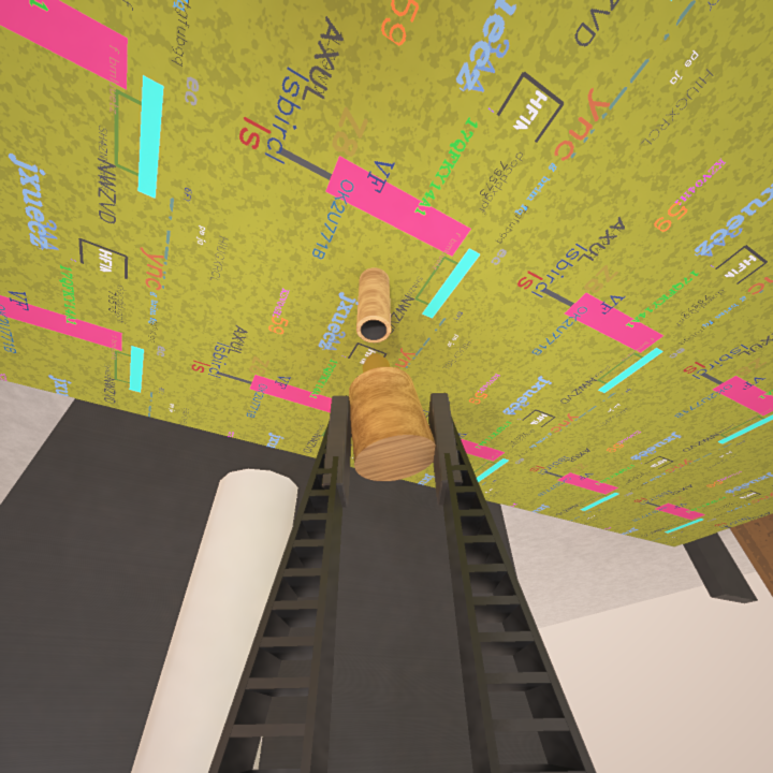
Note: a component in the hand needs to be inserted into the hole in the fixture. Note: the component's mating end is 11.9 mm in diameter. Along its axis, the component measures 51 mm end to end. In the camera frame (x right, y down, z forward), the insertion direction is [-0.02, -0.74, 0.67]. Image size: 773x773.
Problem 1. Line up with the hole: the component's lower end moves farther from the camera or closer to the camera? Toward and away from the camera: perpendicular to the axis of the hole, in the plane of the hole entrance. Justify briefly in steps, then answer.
Tip at x=374, y=359, hole at x=373, y=330
Gap along the axis ≈ 23.8 mm
Pushed straight in, it lands at x=374, y=325
Its miss has a component of 4.8 px closer to the camera
Scale that way ≈ 1.63 px/mm
Offset = 4.8 / 1.63 = 2.9 mm
So: farther
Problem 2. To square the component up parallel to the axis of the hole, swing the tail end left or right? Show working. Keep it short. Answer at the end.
Tip at x=374, y=359
50 mm back along its center line: x=395, y=457
If it were straight, that would be at x=373, y=458
The difference has a component of 22.4 px right
At about 2.84 px/mm, that's 22.4 / 2.84 = 7.9 mm
Its tail end leans asin(7.9 / 50) = 9° that way, so its tip points left
So: left
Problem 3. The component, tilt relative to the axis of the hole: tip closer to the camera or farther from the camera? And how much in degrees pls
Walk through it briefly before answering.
If it were straight, the component would be seen about 44° from end-on
It's seen about 45° from end-on
Its tail end leans 45 - 44 = 1° farther from the camera, so its tip points closer to the camera
So: closer, 1 deg
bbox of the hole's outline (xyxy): [360, 319, 387, 340]
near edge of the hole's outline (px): x=373, y=319
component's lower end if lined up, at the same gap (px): x=373, y=364
